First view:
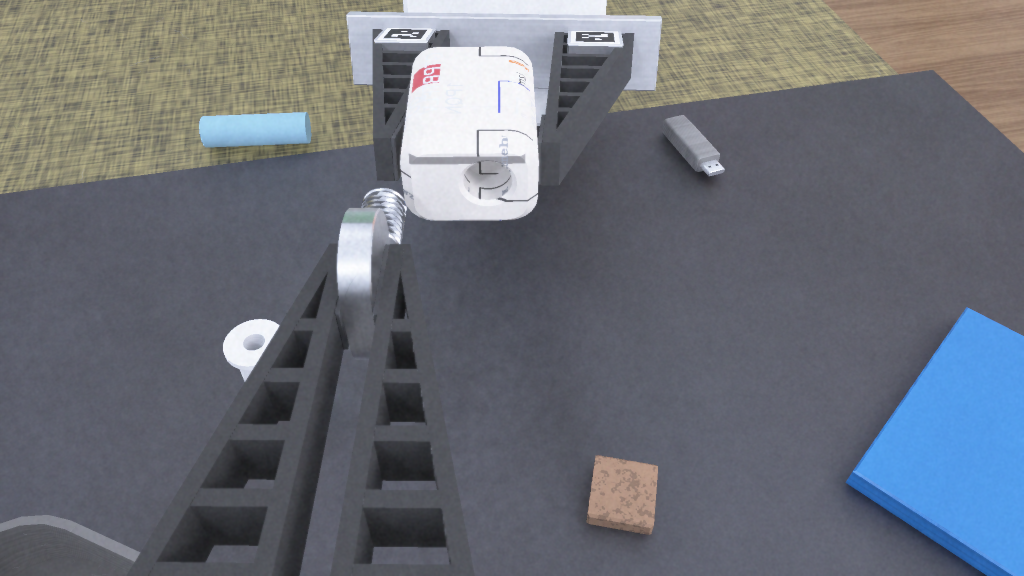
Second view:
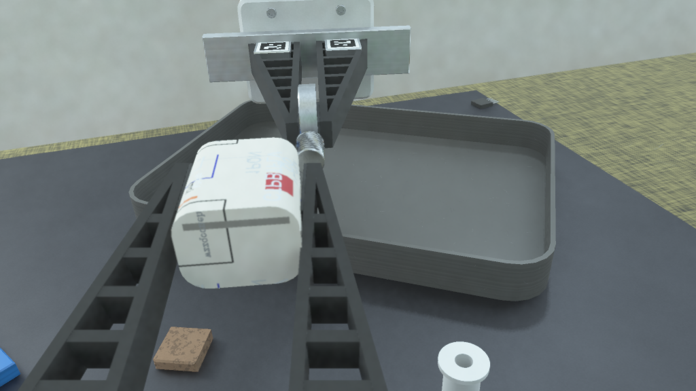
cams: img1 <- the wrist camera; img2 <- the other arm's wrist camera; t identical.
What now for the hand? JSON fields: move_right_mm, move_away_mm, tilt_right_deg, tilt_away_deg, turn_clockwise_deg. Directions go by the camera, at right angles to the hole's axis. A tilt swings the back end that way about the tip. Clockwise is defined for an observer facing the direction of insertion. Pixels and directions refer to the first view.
{"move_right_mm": 22.4, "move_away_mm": -4.8, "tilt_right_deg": 1, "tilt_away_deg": 0, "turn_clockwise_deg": 0}

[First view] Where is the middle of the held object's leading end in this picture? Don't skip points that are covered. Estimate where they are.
(384, 204)

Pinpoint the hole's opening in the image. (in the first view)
(487, 183)

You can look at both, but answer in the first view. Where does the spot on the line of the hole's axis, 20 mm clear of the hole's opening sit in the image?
(487, 244)

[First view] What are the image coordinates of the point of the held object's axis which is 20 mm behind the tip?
(373, 267)

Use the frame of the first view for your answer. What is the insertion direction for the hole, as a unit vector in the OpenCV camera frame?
[-0.02, -0.72, 0.69]

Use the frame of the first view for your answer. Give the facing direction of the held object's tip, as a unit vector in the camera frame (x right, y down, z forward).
[0.01, -0.72, 0.69]

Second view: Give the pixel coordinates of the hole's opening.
(236, 168)

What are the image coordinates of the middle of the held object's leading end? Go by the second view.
(309, 162)

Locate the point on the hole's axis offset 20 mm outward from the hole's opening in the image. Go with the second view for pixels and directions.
(241, 140)

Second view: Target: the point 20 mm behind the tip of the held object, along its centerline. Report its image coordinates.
(309, 135)

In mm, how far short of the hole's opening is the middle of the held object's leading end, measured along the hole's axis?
4 mm

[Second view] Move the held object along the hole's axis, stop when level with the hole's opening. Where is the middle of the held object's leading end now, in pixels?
(310, 168)

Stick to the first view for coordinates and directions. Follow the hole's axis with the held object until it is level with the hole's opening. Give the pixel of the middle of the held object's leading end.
(386, 191)

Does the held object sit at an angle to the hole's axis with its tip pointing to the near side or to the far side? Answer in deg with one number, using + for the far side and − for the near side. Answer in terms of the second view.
1
